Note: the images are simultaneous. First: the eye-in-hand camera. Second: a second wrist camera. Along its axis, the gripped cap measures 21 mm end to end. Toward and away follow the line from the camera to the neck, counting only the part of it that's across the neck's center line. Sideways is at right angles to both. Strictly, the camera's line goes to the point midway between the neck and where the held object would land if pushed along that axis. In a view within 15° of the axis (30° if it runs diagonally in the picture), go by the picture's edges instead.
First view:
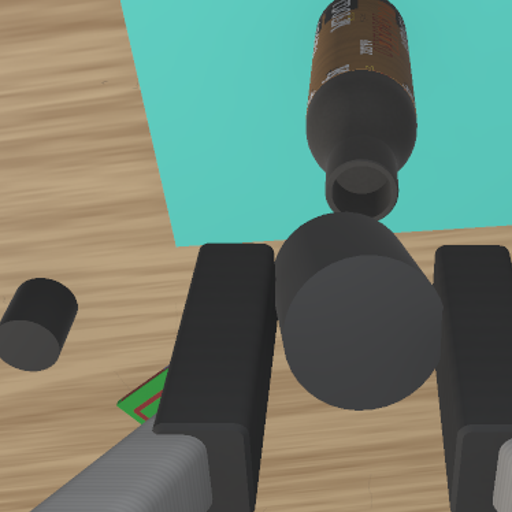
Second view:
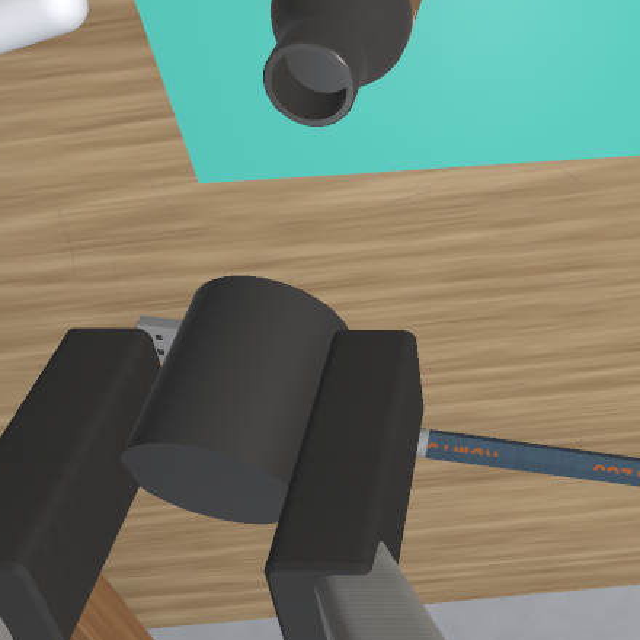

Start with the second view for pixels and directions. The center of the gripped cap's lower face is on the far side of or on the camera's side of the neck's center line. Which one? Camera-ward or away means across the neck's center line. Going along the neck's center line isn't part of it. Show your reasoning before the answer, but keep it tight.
The second view: leading end at (274, 323), neck at (309, 85)
The first view: leading end at (341, 279), neck at (361, 193)
Let g be the gap along the axis, d the offset away from the second view's camera, and s the offset to the right in the second view
s ≈ 7.4 mm
In the second view it looks 26.2 mm out along the axis: 0.47 g + 0.88 d - 0.05 s = 26.2
In the first view it looks 11.3 mm out along the axis: 0.49 g - 0.77 d - 0.42 s = 11.3
Solving: g = 41.8 mm, d = 7.9 mm
So: far side

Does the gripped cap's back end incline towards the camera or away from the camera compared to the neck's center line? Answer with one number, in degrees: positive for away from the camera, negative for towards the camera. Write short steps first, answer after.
Leading end at (274, 323)
20 mm back along its center line: (214, 478)
If it were straight, that would be at (228, 446)
The difference has a component of 43.3 px away from the camera
At about 6.64 px/mm, that's 43.3 / 6.64 = 6.5 mm
Its back end leans asin(6.5 / 20) = 19° that way, so its leading end points towards the camera
So: 19
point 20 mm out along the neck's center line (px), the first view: (362, 255)
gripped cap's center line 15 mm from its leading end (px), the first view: (358, 317)
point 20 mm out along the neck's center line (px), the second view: (276, 153)
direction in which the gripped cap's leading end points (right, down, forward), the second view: [0.14, -0.82, 0.56]
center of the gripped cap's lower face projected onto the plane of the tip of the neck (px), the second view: (339, 151)
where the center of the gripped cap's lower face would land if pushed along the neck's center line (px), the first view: (345, 139)
